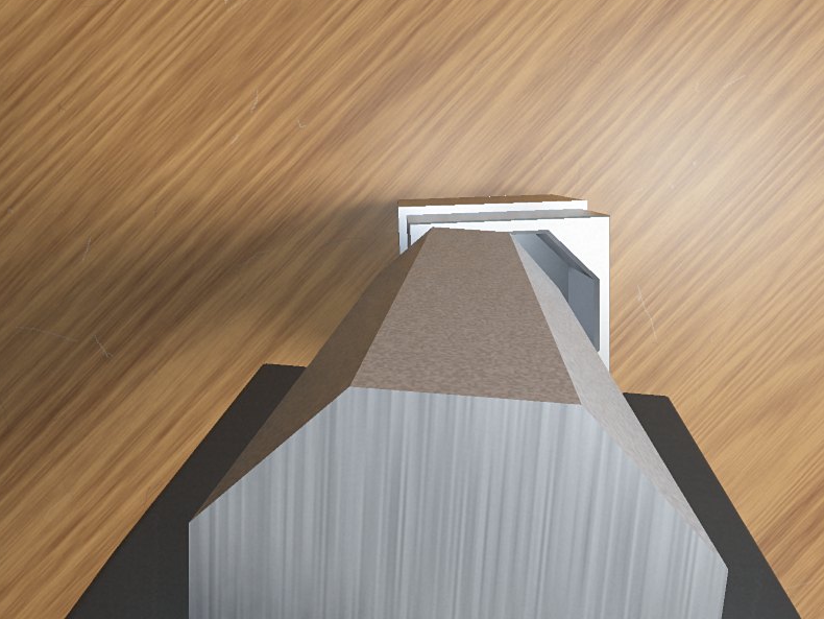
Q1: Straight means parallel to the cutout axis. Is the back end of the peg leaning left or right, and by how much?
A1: Left, 8°

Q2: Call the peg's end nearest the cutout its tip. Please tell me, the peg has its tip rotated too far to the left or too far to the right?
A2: Too far to the right.

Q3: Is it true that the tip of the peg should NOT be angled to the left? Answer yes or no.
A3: no

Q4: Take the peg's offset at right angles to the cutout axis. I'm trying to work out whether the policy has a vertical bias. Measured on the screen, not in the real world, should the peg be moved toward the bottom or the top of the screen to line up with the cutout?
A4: Bottom

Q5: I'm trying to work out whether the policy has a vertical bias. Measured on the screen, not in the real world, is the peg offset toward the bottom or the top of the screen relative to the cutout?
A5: Top

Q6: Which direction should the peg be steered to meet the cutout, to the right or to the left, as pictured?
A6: It should be steered to the right.

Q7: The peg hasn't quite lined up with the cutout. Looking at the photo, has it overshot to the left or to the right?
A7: It has overshot to the left.

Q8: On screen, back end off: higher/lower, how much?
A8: Lower, 2°

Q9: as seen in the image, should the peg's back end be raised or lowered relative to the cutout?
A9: it should be raised.
